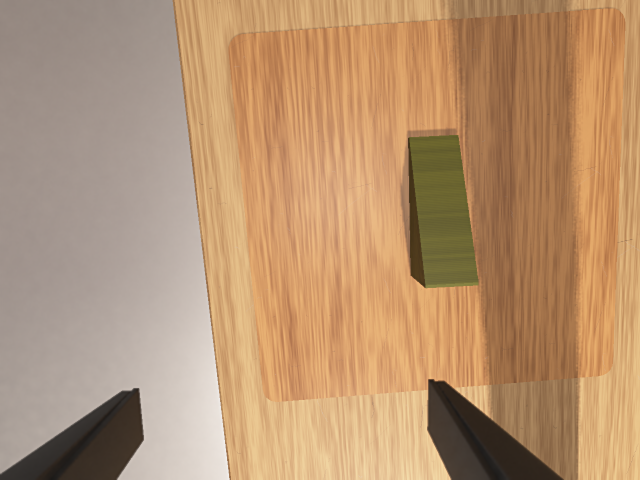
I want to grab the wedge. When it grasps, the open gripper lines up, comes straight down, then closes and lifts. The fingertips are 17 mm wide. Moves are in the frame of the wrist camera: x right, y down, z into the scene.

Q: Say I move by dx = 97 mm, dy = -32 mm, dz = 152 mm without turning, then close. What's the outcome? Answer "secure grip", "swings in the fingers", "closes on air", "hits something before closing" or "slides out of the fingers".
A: secure grip

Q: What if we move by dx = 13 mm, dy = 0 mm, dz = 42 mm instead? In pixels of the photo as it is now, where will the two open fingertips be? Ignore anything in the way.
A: (221, 365) and (427, 359)

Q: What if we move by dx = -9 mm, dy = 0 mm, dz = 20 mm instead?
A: (144, 387) and (385, 379)

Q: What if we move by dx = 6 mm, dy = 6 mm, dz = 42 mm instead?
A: (204, 378) and (411, 372)

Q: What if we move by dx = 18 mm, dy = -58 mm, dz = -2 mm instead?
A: (197, 224) and (487, 217)
